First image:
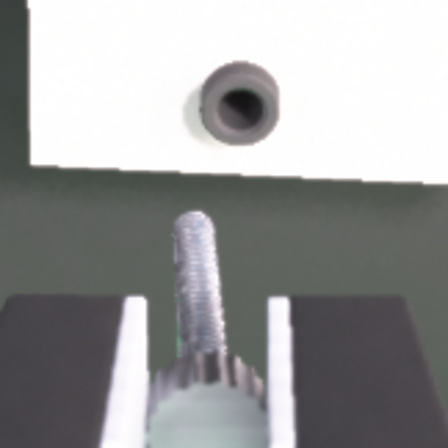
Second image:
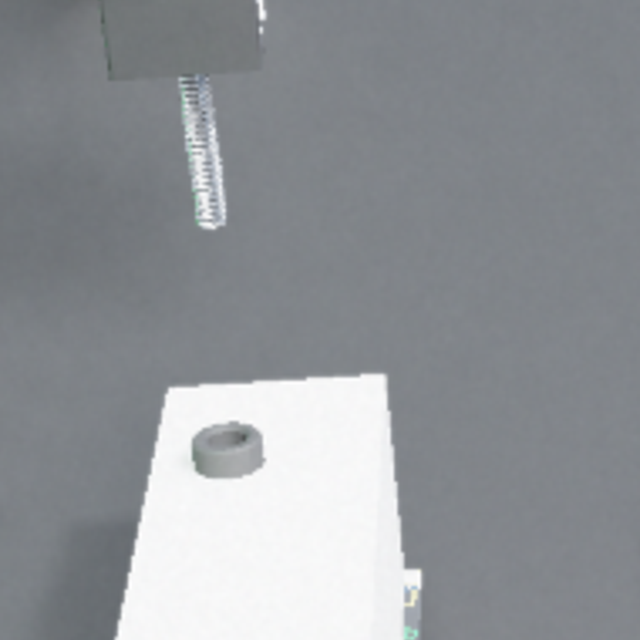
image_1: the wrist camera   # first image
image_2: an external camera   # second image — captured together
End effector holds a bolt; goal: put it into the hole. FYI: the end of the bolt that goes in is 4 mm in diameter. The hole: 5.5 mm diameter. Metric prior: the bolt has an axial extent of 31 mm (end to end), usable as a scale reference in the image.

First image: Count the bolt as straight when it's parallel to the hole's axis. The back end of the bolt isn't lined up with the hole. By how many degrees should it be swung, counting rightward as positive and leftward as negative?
-5°
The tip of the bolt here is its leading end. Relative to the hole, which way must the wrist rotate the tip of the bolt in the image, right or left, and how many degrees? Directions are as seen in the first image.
Right, 5 degrees
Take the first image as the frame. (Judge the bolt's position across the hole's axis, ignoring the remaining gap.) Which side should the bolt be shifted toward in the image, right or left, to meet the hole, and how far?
Right, 4.3 mm
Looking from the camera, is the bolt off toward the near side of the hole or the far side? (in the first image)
Near side
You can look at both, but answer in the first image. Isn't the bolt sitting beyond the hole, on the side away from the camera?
No
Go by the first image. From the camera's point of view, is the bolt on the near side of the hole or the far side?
The near side.
